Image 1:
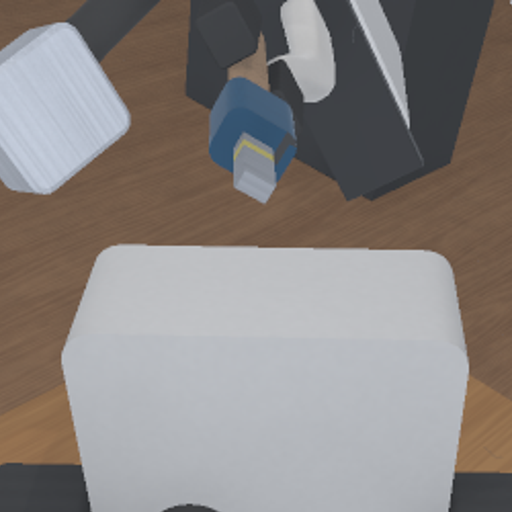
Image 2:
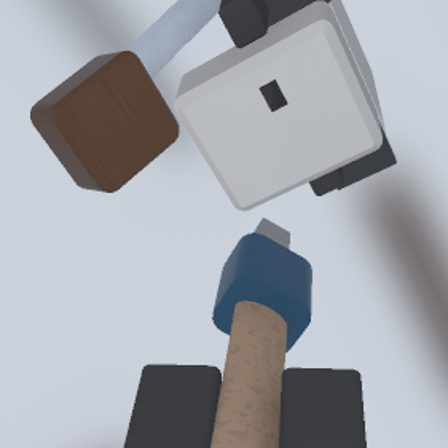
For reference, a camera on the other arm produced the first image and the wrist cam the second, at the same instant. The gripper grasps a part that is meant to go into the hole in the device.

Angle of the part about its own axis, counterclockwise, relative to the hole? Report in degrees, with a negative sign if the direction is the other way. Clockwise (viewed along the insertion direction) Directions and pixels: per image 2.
+32
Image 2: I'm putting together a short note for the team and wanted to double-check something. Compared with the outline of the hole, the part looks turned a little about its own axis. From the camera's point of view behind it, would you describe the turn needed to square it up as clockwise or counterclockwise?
Clockwise
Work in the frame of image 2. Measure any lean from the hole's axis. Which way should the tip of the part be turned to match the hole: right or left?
Left
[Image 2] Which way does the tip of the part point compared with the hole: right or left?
Right
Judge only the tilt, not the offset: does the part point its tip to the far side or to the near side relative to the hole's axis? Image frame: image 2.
Far side
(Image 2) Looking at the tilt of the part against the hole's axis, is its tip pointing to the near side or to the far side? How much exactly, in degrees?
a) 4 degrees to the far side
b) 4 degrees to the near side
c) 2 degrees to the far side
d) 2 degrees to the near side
a
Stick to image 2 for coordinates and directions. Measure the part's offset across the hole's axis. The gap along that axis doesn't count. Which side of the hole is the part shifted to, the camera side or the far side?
The far side, 1.0 mm.
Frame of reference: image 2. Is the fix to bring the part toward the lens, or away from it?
Toward the lens, 1.0 mm.
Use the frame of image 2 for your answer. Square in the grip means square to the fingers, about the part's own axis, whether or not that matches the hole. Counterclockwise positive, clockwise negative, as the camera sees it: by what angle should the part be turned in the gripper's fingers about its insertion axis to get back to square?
30°
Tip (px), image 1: (255, 187)
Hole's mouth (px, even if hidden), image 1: (210, 426)
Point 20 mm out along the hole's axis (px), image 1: (226, 320)
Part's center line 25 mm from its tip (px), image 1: (251, 119)
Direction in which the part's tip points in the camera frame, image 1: [0.07, 0.68, -0.73]
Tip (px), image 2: (272, 231)
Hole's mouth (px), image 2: (273, 96)
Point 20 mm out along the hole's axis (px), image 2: (272, 134)
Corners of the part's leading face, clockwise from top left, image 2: (263, 216), (290, 232), (280, 247), (253, 231)
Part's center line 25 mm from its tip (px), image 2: (262, 312)
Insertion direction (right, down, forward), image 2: [0.02, -0.67, 0.74]
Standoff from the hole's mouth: 55.4 mm
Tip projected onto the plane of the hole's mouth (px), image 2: (276, 100)
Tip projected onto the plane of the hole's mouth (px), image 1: (222, 426)
